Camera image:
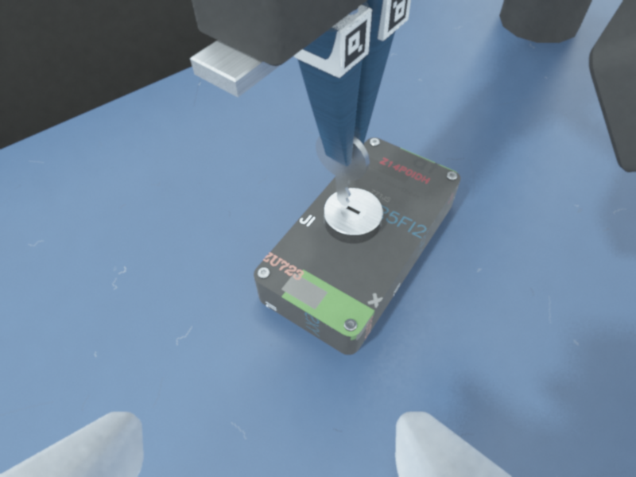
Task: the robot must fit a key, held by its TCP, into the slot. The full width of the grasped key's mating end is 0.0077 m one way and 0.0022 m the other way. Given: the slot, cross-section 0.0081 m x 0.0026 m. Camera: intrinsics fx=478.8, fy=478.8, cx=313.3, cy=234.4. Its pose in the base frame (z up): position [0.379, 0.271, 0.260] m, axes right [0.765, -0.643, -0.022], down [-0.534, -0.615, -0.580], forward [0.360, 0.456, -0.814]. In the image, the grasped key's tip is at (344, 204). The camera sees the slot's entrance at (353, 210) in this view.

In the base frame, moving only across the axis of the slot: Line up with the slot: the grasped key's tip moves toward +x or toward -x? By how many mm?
+x, 2.7 mm
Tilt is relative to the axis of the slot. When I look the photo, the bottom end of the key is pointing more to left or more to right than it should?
right
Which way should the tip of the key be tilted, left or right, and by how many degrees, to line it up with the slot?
Left, 4 degrees
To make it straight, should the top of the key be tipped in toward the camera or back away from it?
It should be tipped 3 degrees in toward the camera.
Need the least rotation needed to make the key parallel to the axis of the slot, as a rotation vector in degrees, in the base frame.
[5, 1, 0]
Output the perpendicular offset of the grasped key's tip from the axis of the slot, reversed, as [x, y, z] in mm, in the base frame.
[2.7, -4.0, 0.0]
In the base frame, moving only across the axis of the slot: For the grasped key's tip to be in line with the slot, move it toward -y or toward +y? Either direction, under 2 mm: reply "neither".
-y
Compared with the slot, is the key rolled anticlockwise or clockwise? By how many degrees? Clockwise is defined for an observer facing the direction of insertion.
anticlockwise, 2°
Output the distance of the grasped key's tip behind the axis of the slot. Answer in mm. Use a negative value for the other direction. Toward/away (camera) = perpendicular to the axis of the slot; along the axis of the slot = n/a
+0.9
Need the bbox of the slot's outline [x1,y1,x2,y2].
[345, 205, 361, 215]
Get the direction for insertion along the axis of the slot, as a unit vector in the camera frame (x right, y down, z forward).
[0.02, 0.58, 0.81]
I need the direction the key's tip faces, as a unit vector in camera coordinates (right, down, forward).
[0.09, 0.63, 0.78]
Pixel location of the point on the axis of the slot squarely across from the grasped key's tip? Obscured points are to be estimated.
(353, 206)
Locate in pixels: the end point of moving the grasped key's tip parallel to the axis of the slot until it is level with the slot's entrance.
(344, 208)
